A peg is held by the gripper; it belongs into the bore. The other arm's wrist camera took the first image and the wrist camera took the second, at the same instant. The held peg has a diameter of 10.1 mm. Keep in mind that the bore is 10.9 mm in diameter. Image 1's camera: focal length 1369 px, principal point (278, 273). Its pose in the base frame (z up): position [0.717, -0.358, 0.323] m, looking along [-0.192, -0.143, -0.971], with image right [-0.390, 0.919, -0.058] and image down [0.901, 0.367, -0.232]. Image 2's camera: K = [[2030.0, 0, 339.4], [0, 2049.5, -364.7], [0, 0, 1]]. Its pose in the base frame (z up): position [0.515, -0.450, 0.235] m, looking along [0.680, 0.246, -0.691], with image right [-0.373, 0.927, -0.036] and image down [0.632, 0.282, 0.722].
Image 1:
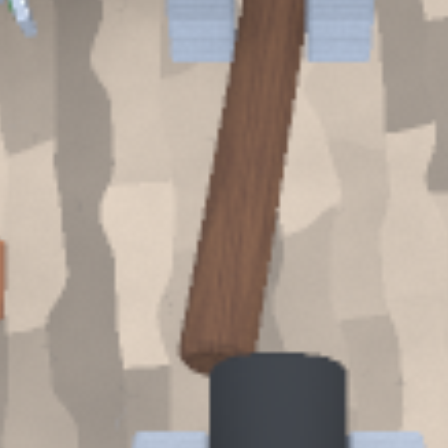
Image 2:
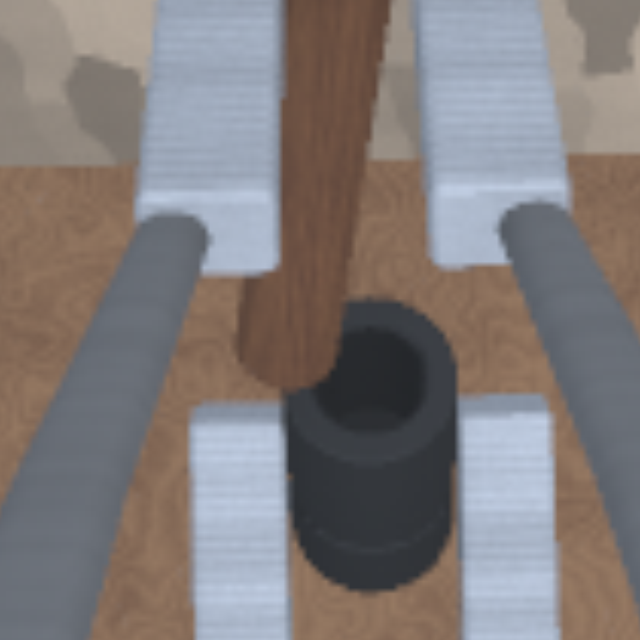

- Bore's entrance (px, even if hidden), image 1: (278, 369)
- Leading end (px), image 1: (215, 365)
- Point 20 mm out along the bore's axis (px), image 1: (278, 222)
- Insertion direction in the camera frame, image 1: [0.00, 0.95, -0.32]
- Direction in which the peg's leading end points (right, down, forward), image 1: [-0.13, 0.87, -0.48]
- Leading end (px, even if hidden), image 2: (284, 353)
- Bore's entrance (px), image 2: (369, 375)
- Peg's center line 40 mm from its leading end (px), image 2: (327, 46)
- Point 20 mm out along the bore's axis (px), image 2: (367, 262)
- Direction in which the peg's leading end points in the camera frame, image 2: [-0.11, 0.85, 0.51]
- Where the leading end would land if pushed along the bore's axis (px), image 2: (285, 359)
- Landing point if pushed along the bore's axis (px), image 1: (214, 372)
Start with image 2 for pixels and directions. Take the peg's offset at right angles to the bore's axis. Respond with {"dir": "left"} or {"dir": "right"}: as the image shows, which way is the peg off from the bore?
{"dir": "left"}
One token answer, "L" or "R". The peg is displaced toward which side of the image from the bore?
L
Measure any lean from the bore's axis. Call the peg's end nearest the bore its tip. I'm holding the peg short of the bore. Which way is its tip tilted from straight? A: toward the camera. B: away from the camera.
A
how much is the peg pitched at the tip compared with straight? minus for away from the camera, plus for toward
+10°
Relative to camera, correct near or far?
Near
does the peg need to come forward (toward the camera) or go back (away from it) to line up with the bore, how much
forward, 2 mm
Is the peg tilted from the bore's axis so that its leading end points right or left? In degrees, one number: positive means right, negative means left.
-8
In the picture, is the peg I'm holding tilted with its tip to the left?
Yes
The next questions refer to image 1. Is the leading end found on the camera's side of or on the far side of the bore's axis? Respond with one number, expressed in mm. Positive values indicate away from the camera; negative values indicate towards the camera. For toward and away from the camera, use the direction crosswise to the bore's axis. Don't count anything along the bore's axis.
+2
